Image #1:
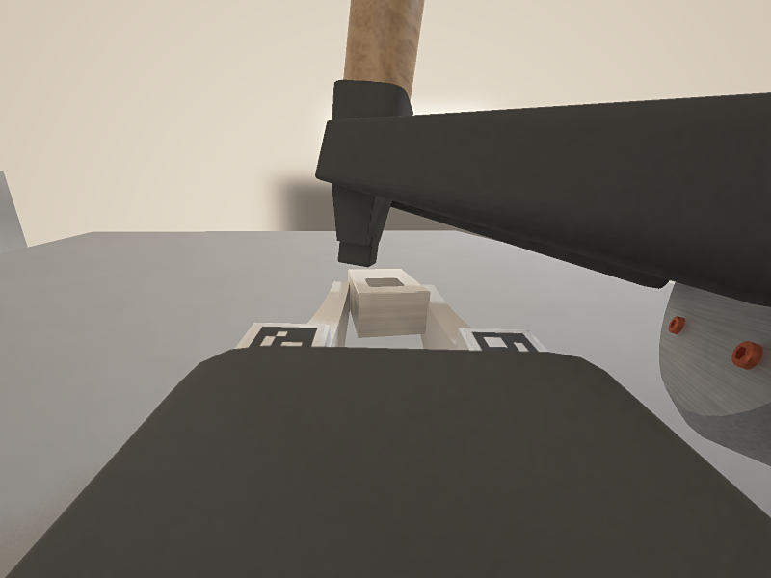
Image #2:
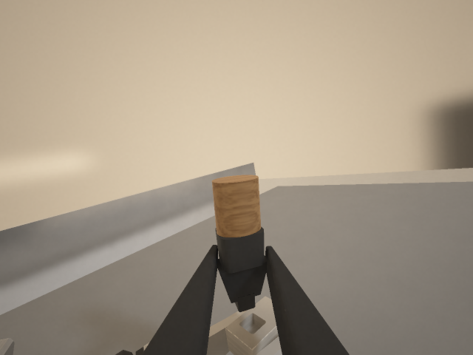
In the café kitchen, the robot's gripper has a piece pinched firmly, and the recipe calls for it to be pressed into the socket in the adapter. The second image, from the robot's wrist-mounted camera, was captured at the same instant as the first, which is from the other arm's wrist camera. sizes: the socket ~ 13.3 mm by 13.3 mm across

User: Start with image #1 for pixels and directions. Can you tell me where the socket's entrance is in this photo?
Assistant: [383, 282]
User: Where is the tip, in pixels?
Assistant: [357, 262]
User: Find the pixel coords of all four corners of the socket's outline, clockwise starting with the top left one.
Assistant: [364, 278], [396, 277], [405, 286], [369, 287]
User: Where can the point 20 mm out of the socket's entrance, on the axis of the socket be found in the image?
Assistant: [385, 228]
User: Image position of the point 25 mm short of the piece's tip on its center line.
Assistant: [365, 194]
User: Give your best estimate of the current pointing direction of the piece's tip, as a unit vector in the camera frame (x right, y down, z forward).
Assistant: [-0.14, 0.96, 0.24]
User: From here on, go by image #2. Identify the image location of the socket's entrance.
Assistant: [252, 323]
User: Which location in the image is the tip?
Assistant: [244, 304]
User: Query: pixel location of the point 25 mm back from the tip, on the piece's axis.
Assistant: [242, 271]
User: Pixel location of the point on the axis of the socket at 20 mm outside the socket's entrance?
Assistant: [248, 294]
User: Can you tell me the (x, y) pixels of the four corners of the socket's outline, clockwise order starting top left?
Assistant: [238, 324], [252, 312], [266, 321], [252, 334]
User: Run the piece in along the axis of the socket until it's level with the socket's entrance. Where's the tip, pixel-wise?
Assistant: [245, 313]
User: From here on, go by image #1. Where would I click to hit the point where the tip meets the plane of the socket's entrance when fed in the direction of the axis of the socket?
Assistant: [357, 280]
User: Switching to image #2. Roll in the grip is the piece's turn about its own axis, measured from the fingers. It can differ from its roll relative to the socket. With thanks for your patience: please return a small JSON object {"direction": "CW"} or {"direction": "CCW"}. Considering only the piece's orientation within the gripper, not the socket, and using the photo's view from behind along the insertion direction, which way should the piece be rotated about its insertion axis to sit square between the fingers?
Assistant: {"direction": "CW"}
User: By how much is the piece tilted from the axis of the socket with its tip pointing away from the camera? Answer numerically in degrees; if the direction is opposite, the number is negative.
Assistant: 5
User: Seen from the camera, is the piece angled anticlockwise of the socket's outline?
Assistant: No
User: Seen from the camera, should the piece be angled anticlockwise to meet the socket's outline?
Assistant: Yes
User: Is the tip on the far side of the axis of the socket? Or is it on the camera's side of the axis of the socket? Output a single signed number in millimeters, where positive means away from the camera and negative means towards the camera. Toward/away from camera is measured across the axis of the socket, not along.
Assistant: 9.6
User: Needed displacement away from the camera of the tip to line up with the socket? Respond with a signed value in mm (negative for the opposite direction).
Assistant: -9.6
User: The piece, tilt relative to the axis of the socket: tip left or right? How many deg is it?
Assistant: Left, 4°
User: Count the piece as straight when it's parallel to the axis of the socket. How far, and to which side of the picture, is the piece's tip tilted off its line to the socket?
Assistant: 4° to the left
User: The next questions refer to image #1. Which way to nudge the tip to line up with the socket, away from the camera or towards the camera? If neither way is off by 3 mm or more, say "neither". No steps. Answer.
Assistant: neither
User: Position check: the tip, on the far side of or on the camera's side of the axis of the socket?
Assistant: Far side
